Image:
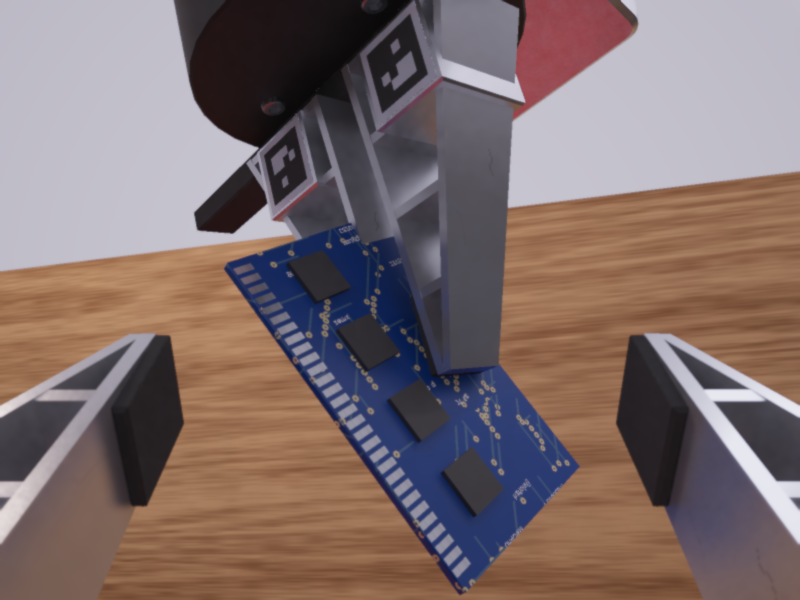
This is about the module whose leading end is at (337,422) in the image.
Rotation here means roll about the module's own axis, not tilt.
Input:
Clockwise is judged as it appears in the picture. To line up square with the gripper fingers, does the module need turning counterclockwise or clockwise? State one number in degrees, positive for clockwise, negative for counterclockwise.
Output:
13
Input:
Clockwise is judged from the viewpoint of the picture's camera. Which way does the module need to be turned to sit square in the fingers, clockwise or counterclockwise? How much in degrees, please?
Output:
clockwise, 13°
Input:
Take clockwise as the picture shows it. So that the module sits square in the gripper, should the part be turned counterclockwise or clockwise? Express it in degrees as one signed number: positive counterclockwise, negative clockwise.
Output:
-13
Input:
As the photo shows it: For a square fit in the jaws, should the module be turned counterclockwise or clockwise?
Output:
clockwise
